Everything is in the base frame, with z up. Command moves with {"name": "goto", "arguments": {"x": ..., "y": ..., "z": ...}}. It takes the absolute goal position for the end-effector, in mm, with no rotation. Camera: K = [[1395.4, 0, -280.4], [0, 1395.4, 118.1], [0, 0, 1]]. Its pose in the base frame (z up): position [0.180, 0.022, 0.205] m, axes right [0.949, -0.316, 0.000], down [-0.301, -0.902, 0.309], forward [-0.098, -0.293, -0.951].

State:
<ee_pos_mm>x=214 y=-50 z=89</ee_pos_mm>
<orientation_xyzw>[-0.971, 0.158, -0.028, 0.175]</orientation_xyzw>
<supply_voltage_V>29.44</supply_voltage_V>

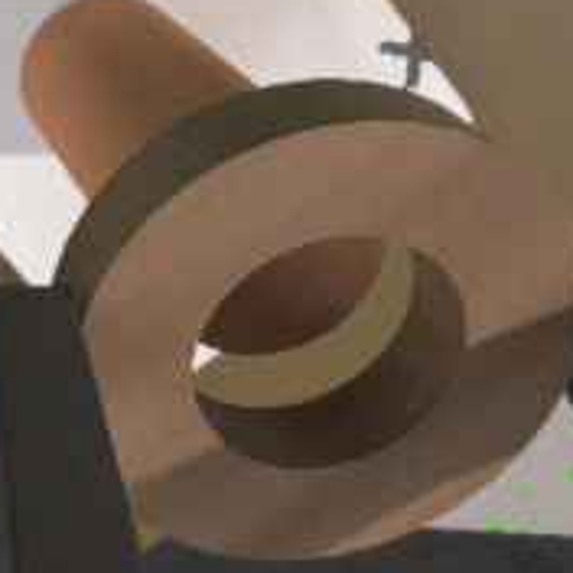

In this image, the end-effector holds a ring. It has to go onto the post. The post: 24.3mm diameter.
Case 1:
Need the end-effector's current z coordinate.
89 mm
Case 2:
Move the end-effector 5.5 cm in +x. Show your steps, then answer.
Now at x=214 y=-50 z=89
Move by x=55 y=0 z=0
x: 214 + 55 = 269
y: -50 + 0 = -50
z: 89 + 0 = 89
=> {"name": "goto", "arguments": {"x": 269, "y": -50, "z": 89}}
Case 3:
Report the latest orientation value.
[-0.971, 0.158, -0.028, 0.175]
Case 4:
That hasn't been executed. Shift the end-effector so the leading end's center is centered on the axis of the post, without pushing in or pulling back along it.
{"name": "goto", "arguments": {"x": 216, "y": -49, "z": 89}}
